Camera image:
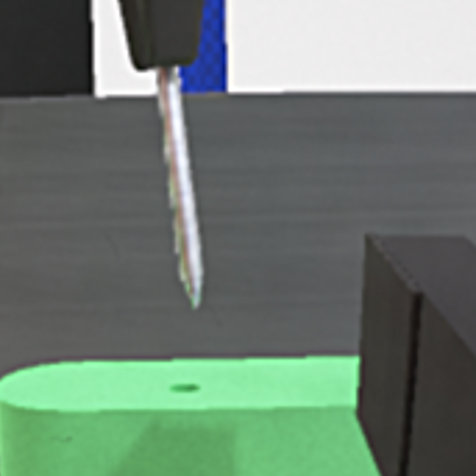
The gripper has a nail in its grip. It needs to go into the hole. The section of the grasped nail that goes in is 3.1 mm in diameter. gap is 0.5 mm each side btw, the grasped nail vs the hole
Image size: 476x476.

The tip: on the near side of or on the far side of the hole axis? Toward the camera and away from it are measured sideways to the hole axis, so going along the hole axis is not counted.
far side
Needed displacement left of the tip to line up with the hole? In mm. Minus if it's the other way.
1.7
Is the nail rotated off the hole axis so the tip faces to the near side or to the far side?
near side
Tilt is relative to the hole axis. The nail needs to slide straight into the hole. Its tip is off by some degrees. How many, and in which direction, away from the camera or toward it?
20 degrees, toward the camera.
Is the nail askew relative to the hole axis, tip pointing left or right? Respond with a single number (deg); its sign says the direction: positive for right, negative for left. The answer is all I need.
6
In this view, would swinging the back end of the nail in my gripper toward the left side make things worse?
Yes
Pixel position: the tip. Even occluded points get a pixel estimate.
(195, 307)
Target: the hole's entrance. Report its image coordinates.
(184, 388)
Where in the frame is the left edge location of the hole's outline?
(168, 388)
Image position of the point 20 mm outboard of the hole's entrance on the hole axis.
(180, 236)
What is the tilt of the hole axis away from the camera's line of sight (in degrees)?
75
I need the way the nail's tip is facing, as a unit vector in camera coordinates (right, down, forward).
[0.12, 0.97, -0.20]
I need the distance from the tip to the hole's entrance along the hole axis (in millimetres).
10.3
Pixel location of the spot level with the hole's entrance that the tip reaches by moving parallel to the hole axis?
(197, 382)
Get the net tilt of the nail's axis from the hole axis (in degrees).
21
